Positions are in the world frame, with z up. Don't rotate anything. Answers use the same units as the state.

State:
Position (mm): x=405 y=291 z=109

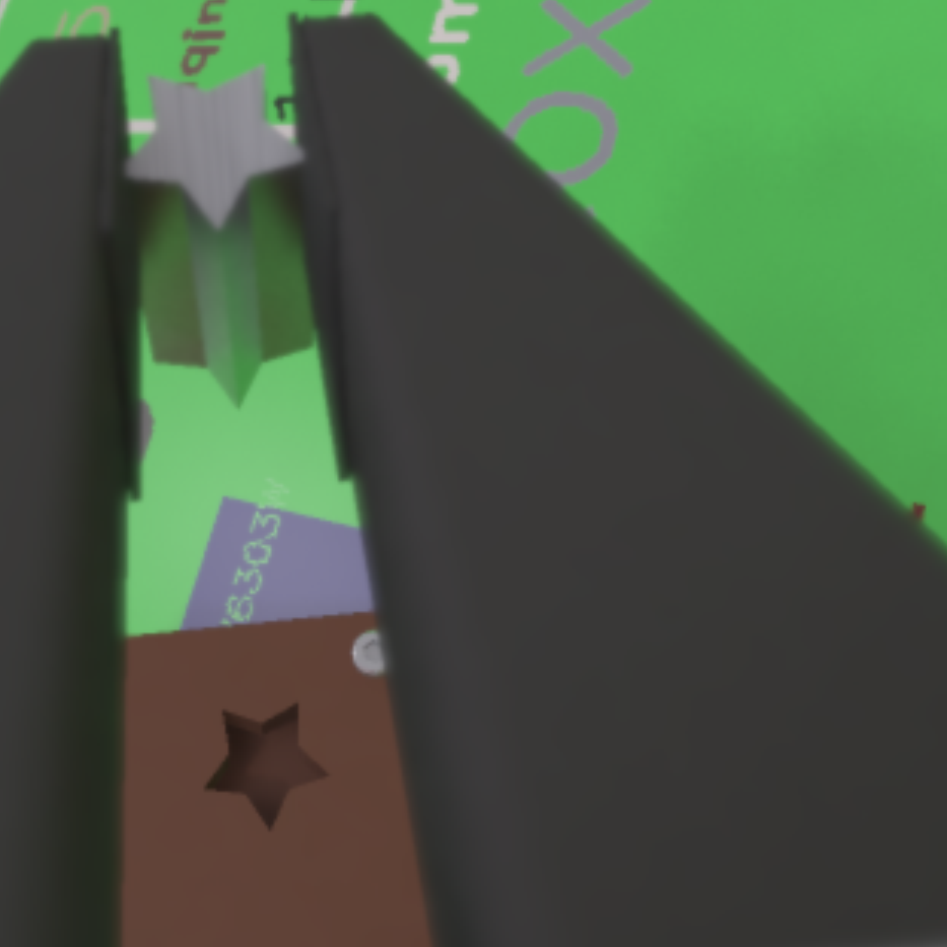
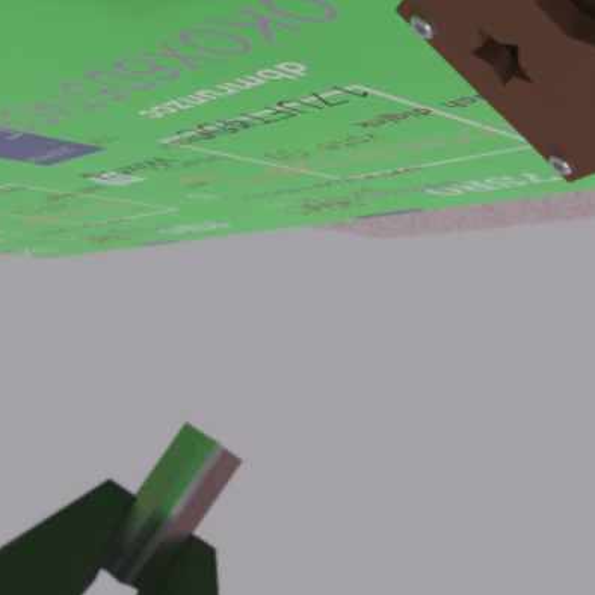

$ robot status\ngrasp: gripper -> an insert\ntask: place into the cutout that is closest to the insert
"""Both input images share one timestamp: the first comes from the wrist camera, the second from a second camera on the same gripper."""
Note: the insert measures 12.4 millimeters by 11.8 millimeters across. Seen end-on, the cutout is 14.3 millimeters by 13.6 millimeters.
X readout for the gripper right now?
405

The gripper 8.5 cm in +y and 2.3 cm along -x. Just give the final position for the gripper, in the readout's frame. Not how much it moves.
x=382 y=376 z=109
